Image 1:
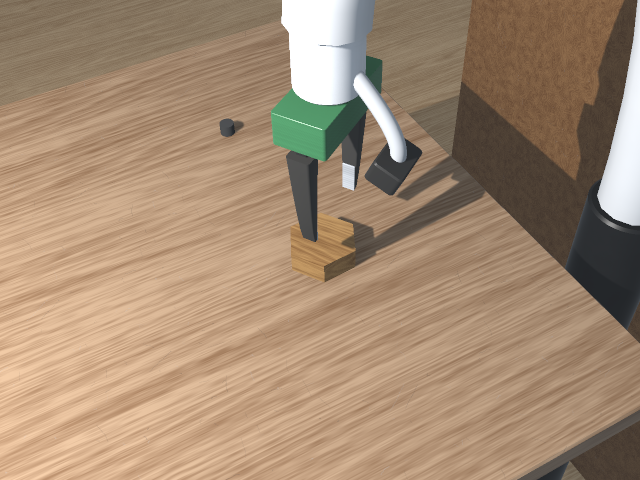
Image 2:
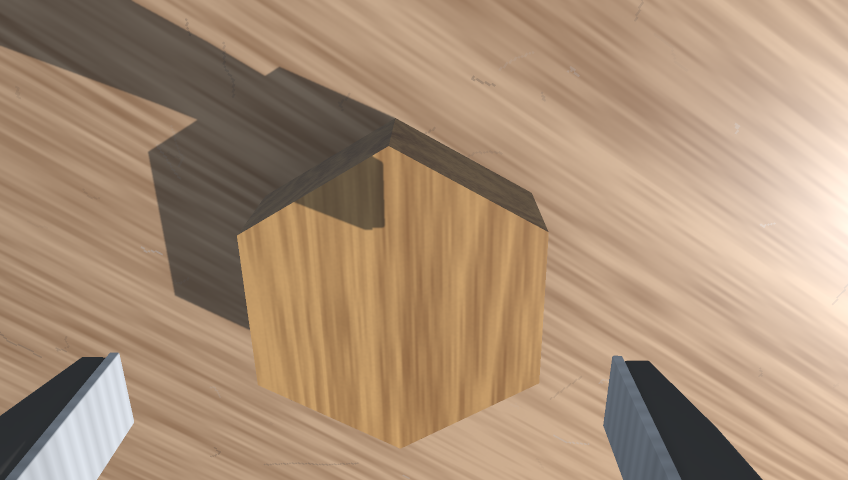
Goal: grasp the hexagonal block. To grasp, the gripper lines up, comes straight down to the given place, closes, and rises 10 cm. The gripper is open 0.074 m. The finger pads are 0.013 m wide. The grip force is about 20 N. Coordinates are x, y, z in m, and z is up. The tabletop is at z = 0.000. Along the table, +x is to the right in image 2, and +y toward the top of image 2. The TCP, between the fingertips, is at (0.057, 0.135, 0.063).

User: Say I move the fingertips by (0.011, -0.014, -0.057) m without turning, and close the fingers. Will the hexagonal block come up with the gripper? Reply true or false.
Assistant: false

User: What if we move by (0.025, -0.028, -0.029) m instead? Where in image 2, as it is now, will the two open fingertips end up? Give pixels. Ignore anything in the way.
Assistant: (328, 414) and (677, 417)

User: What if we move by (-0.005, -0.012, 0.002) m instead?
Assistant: (106, 457) and (568, 461)

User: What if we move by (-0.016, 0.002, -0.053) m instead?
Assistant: (156, 242) and (480, 243)

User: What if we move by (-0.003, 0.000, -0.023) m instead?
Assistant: (166, 313) and (561, 315)
